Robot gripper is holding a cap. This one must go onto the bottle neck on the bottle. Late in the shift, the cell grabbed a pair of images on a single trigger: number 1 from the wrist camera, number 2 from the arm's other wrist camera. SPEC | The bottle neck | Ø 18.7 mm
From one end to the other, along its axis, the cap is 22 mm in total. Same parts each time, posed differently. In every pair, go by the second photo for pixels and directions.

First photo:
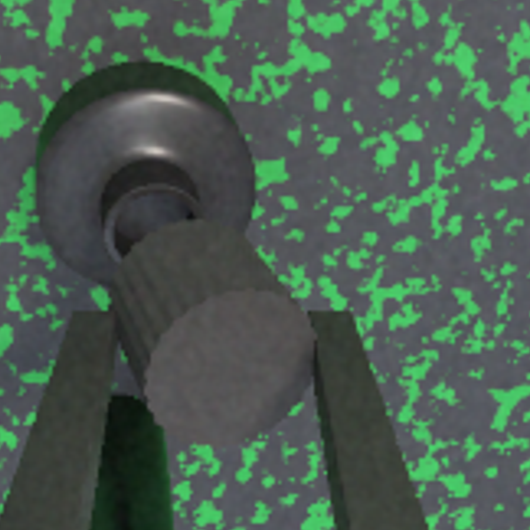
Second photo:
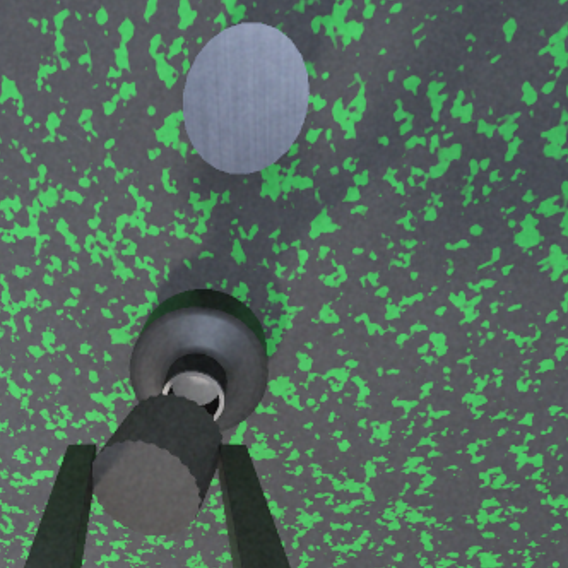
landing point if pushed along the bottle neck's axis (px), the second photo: (182, 400)

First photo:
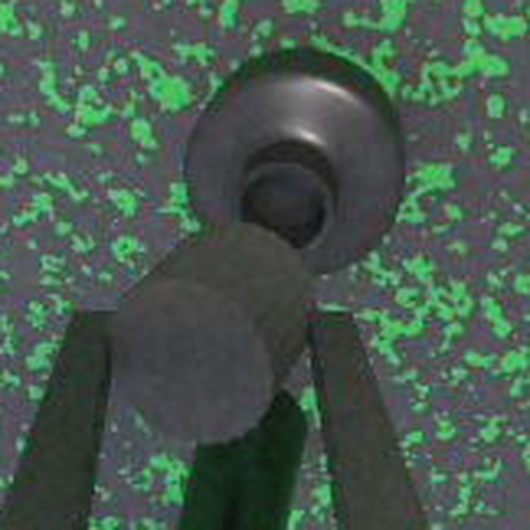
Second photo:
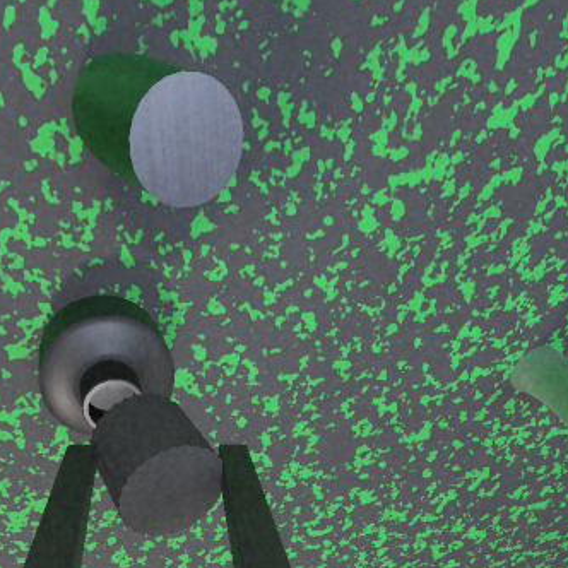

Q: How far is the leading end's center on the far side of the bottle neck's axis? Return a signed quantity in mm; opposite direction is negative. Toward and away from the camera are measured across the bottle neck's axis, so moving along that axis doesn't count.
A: -3.9

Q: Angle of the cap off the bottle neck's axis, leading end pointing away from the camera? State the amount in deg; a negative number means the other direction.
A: -4
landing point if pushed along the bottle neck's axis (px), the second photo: (126, 392)

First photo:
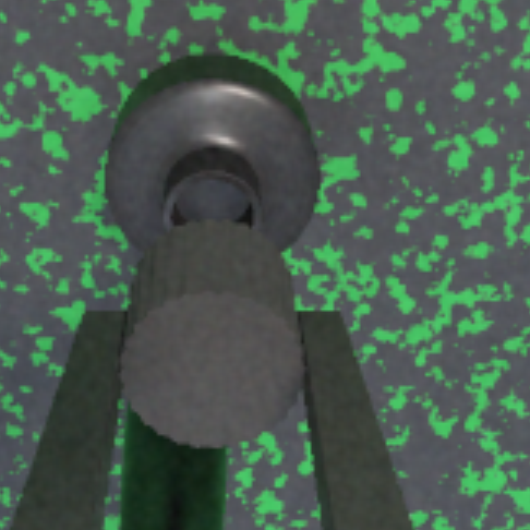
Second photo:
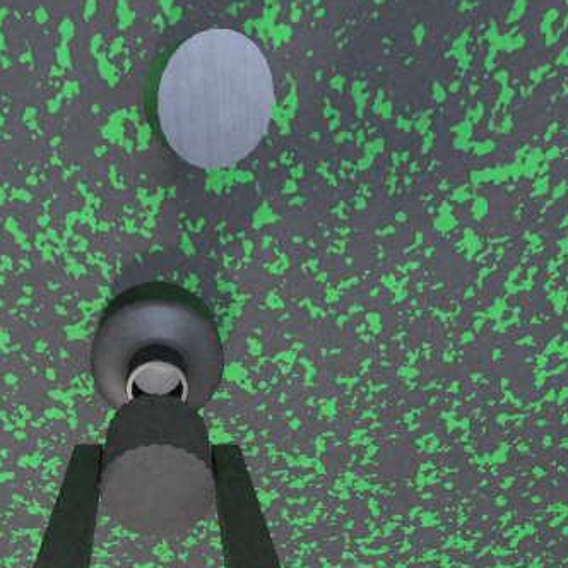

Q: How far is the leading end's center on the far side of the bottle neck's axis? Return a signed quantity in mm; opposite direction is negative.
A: 0.0

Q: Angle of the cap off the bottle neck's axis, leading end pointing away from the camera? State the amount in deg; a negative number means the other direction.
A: 0
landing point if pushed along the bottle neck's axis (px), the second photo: (157, 389)

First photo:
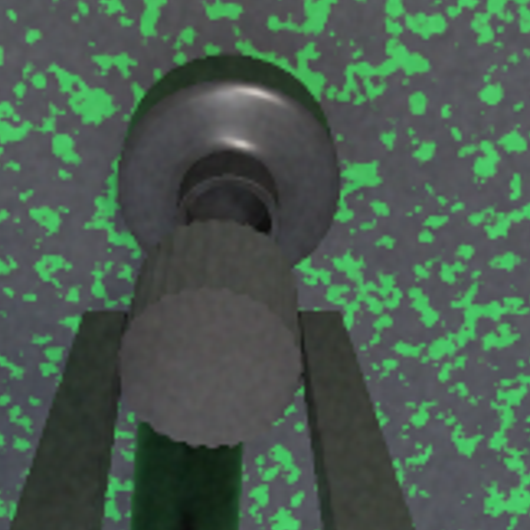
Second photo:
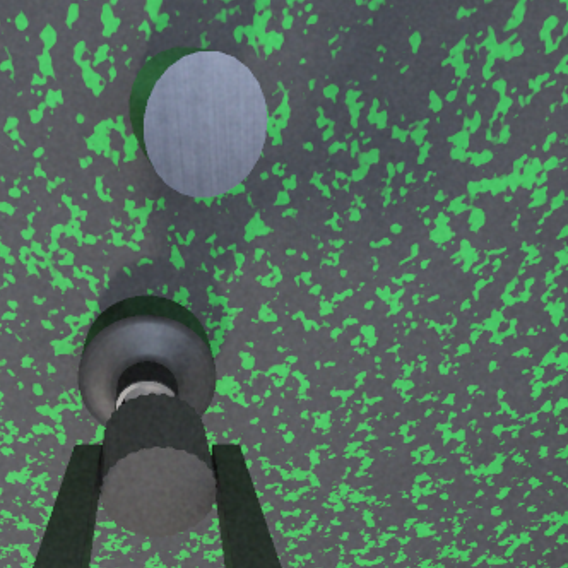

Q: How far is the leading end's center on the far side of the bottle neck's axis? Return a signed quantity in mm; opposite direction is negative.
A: -2.8

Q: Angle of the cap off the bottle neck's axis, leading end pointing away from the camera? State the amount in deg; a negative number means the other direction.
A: -1
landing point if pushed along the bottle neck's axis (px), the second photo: (153, 400)
